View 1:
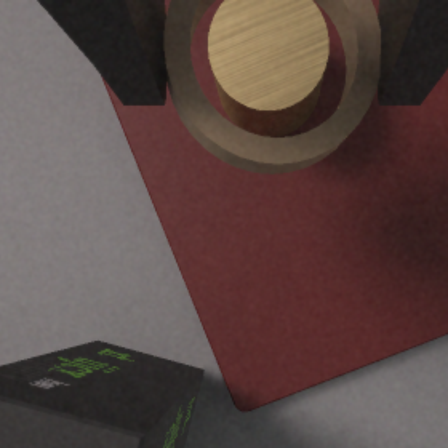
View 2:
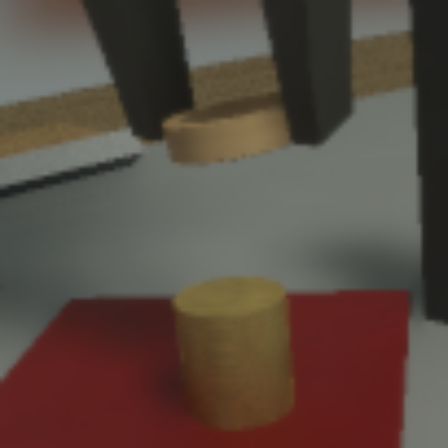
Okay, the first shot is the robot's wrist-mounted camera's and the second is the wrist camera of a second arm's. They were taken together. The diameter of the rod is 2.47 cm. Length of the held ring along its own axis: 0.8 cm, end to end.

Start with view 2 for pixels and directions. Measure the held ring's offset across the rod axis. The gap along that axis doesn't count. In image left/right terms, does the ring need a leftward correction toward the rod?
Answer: Yes
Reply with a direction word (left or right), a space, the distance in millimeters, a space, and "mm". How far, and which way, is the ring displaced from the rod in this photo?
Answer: right 6.8 mm
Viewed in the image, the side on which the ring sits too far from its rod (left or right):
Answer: Right
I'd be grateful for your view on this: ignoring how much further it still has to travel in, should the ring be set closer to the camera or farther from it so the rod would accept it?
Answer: closer
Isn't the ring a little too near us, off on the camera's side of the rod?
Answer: No
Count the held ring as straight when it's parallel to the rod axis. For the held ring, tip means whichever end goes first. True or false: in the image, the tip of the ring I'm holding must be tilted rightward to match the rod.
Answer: False
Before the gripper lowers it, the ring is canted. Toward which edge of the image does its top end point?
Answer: Left
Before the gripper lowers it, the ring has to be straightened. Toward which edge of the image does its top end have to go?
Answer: Right
